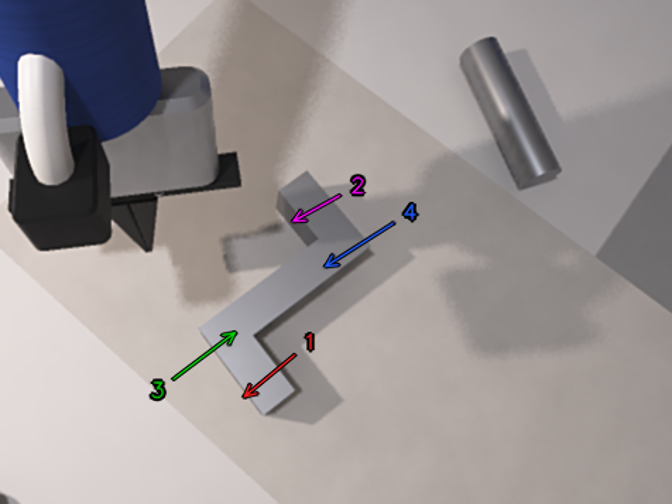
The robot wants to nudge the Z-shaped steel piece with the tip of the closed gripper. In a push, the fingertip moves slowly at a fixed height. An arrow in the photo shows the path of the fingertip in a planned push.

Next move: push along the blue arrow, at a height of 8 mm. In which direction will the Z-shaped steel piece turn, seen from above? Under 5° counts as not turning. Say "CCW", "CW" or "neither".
neither
